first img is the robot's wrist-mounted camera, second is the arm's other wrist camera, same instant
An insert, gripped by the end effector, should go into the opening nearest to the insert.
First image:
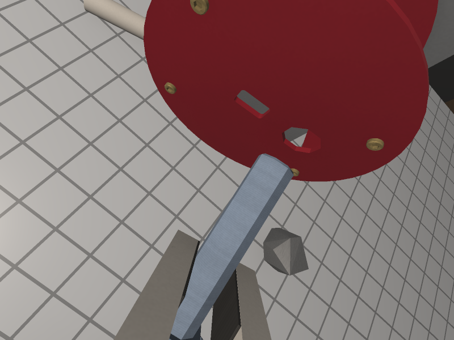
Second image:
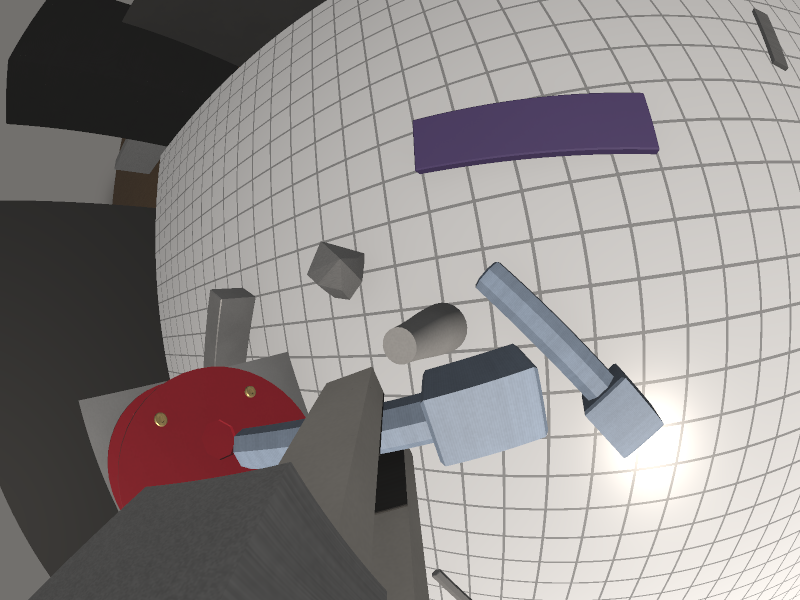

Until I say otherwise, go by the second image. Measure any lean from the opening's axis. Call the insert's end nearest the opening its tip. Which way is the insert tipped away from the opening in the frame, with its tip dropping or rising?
dropping
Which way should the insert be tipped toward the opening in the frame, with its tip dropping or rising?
rising
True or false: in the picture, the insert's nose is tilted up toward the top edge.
False
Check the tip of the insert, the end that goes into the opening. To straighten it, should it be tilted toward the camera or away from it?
Away from it
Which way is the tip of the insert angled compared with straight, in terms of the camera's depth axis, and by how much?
Toward the camera, 19°
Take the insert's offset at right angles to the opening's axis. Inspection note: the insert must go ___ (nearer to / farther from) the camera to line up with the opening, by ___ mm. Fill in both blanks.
Nearer to, 4.0 mm
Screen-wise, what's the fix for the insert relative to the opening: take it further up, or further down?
Take it further up on the screen.
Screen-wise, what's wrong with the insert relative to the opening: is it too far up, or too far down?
It's too far down on the screen.
